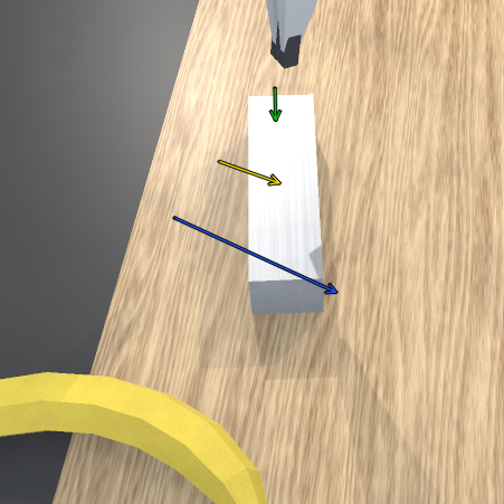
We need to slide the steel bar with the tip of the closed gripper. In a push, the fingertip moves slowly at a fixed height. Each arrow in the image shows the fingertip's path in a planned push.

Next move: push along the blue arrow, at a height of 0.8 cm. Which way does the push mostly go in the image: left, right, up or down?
right

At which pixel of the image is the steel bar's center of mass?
[284, 198]

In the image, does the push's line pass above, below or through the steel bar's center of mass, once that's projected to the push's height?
Below it

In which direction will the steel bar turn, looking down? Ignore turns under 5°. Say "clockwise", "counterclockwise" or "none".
counterclockwise
